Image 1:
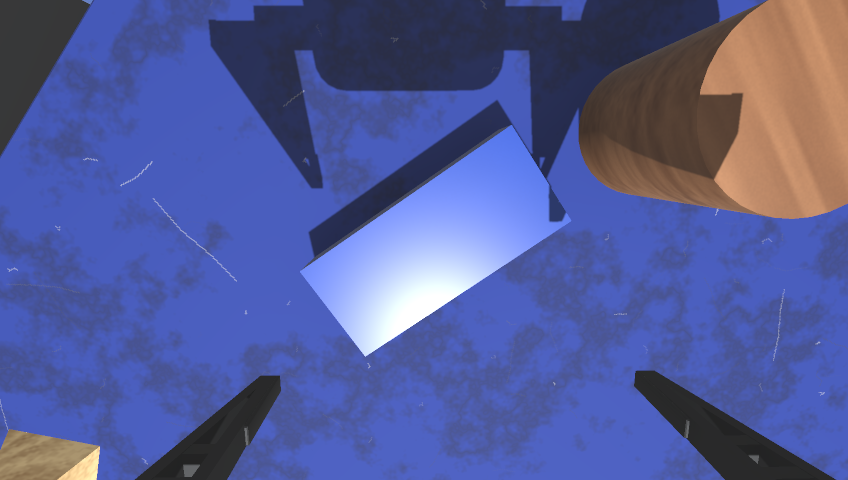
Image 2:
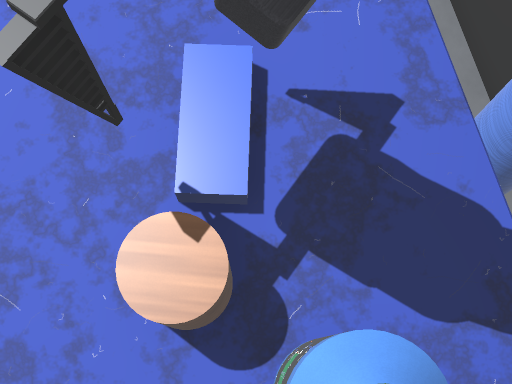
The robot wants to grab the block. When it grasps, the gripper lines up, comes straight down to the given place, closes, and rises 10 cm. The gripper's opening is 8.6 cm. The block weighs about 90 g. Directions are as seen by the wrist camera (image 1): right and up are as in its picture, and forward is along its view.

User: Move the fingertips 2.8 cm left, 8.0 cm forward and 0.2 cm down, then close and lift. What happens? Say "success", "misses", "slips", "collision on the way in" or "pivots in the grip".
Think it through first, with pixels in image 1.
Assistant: Open fingertips: (278, 324) and (477, 322)
Their height above the table: 0.9 cm
Way in: clear.
The fingers overlap it by 1.5 cm from their tips.
They meet a corner or a slope.
That's too steep for friction to hold.
Answer: slips

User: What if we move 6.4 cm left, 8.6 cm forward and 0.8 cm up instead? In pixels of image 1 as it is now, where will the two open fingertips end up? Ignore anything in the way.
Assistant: (201, 300) and (395, 298)
